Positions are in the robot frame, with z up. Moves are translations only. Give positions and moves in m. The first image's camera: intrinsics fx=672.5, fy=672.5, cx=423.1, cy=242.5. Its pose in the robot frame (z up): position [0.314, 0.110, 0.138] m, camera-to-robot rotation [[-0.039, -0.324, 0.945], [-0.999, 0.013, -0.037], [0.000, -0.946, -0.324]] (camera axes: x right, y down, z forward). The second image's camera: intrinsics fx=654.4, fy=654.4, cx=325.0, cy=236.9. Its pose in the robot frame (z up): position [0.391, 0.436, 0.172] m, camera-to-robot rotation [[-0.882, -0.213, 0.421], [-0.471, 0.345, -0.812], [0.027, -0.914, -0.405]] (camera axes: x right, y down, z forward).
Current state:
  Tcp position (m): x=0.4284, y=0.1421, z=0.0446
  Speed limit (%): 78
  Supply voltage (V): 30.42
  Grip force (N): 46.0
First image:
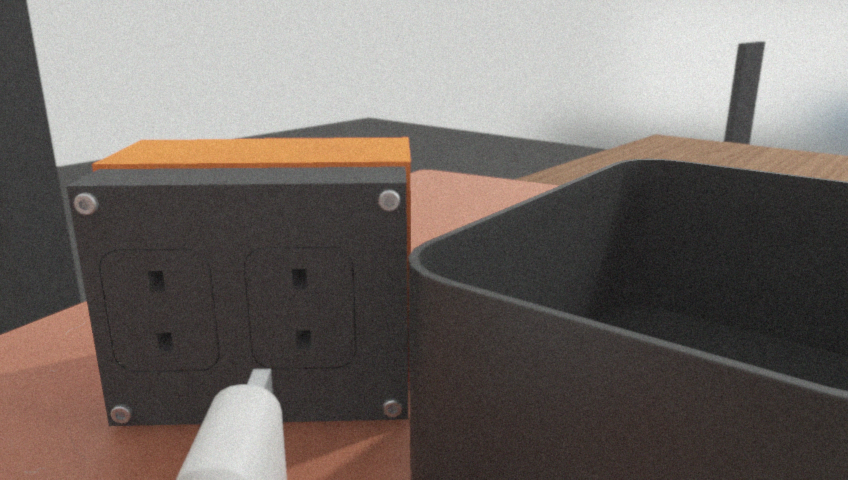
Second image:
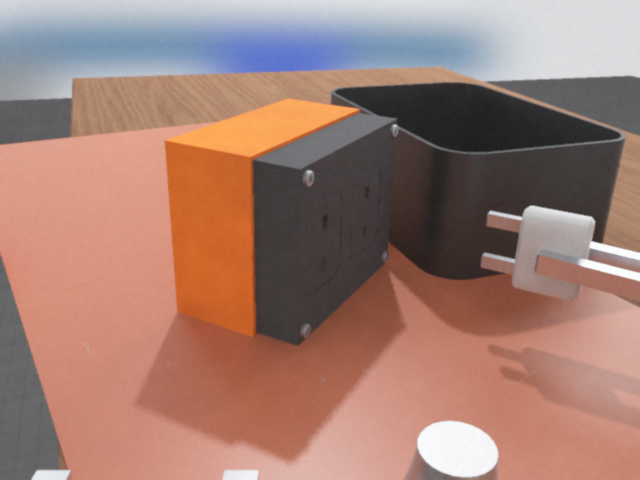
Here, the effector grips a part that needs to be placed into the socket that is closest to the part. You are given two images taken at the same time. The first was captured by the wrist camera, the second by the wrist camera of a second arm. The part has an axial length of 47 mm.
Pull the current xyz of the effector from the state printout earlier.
x=0.4284, y=0.1421, z=0.0446
